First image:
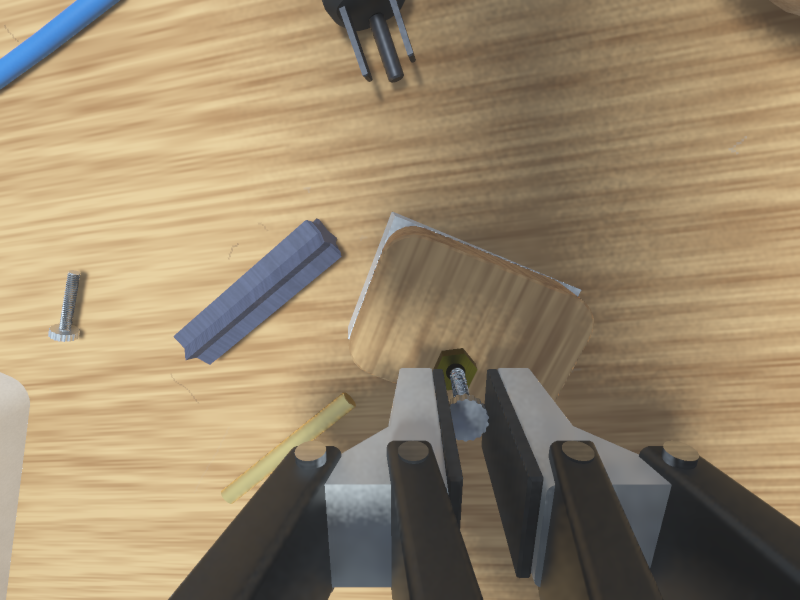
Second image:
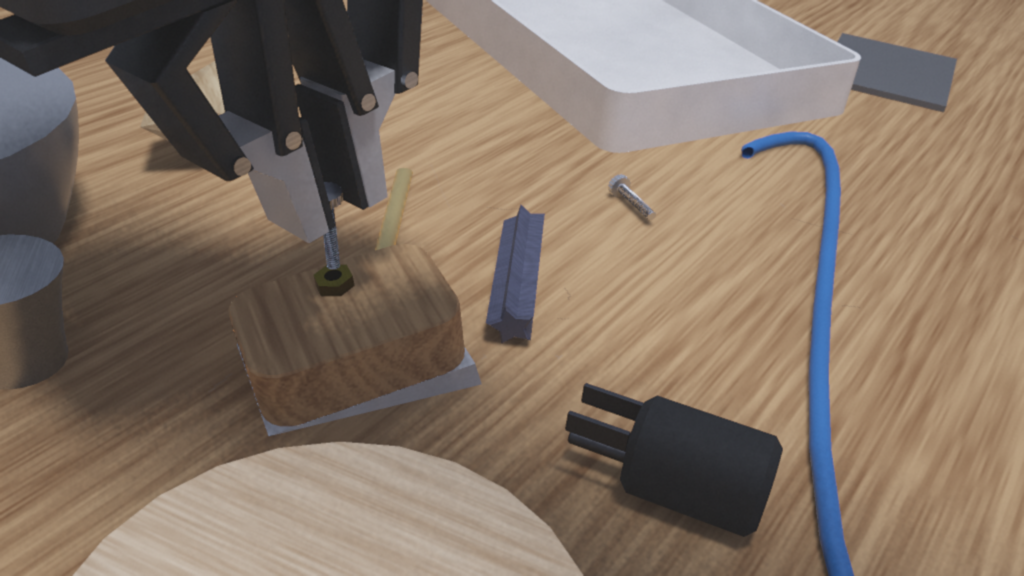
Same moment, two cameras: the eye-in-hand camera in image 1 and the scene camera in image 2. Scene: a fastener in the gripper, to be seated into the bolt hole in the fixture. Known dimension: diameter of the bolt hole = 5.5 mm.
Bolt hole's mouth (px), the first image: (455, 372)
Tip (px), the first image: (457, 374)
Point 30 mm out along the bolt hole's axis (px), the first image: (469, 433)
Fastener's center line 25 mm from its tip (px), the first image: (465, 416)
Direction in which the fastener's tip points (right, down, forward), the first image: [0.06, -0.20, 0.98]
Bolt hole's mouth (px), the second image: (332, 275)
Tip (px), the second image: (333, 265)
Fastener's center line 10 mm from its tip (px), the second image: (330, 239)
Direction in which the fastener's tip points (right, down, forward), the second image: [-0.04, 0.75, 0.66]
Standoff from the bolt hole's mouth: 4.4 mm
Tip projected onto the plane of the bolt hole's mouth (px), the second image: (335, 277)
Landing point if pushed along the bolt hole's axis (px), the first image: (455, 367)
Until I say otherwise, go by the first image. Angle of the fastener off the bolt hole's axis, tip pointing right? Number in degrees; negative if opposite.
1
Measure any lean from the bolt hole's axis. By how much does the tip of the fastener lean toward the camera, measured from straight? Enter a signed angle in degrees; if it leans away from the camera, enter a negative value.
-5°
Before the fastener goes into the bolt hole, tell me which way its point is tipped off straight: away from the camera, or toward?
Away
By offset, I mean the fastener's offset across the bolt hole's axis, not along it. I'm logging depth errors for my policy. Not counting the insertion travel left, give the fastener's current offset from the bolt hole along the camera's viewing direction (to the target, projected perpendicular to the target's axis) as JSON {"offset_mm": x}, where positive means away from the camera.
{"offset_mm": -1.4}
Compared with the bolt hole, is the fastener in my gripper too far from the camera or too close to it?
It's too close to the camera.
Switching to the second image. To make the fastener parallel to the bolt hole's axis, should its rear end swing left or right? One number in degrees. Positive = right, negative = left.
-4
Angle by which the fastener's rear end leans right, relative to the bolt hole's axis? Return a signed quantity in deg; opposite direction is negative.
4
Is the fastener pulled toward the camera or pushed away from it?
pulled
